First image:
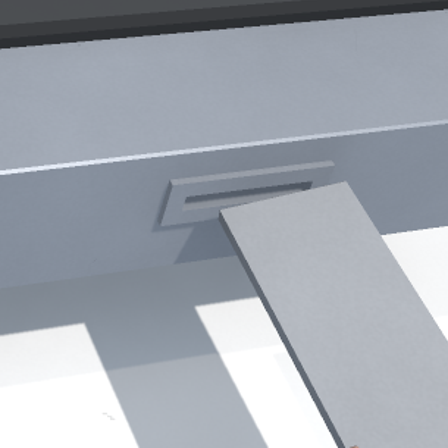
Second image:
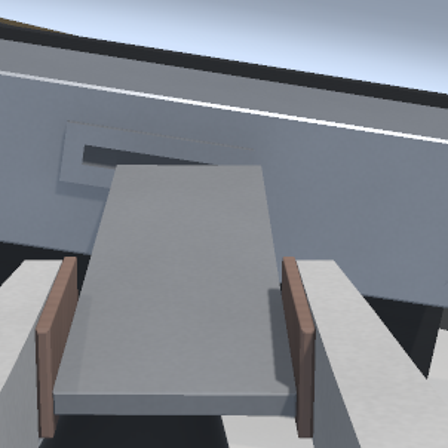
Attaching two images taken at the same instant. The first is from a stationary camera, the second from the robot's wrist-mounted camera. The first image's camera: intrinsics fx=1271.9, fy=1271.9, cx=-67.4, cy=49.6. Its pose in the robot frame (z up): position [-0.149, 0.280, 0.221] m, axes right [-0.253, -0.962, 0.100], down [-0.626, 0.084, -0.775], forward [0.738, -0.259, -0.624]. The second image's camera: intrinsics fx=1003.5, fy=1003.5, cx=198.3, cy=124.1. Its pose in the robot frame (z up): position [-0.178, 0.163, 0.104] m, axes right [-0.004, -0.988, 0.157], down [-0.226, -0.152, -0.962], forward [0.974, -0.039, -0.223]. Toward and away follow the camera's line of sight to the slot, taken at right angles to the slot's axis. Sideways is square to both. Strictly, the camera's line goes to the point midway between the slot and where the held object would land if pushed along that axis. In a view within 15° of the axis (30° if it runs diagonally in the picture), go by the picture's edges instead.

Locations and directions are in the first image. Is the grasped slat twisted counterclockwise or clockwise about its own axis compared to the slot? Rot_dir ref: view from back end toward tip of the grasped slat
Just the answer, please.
counterclockwise
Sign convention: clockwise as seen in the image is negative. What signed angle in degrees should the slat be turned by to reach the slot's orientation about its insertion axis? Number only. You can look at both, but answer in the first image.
-9
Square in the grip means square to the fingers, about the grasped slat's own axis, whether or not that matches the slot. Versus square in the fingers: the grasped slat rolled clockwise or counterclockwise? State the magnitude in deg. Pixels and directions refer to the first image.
0°
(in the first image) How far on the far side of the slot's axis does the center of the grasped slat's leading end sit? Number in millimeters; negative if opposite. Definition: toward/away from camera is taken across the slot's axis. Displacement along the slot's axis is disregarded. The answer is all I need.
3
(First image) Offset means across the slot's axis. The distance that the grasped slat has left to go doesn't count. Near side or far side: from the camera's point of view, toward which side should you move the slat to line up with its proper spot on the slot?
Near side
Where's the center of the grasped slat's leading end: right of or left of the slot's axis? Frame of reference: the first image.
right
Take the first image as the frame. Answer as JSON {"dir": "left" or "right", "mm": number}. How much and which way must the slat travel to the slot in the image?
{"dir": "left", "mm": 5}
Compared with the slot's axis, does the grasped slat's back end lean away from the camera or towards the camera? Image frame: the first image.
away
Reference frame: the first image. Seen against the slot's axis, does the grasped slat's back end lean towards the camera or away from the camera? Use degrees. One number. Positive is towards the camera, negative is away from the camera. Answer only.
-2
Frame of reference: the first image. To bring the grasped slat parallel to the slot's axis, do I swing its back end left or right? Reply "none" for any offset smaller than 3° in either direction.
none
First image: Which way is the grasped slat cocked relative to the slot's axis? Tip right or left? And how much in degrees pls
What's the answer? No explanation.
right, 2°
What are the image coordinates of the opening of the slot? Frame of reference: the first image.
[248, 195]
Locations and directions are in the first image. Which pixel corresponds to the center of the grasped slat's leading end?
[281, 199]
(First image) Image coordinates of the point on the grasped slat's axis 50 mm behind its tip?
[415, 430]
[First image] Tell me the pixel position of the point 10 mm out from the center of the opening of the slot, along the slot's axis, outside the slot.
[271, 234]
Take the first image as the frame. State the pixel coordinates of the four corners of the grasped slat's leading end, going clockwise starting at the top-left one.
[219, 209], [345, 180], [343, 189], [217, 218]
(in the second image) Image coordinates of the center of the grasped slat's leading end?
[189, 172]
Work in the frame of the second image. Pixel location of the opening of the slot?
[156, 165]
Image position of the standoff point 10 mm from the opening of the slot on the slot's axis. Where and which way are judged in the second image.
[154, 181]
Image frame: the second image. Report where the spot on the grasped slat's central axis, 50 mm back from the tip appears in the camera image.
[181, 295]
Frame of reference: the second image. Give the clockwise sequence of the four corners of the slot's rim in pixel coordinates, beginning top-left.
[84, 144], [231, 167], [227, 186], [81, 164]
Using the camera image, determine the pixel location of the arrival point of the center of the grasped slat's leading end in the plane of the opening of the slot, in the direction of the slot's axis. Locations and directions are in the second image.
[189, 168]
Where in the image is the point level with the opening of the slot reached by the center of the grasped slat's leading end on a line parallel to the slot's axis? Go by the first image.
[276, 190]
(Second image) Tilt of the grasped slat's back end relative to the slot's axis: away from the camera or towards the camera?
away
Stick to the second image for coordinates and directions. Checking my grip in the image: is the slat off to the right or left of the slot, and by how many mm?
Right, 6 mm
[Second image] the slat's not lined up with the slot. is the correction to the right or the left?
to the left
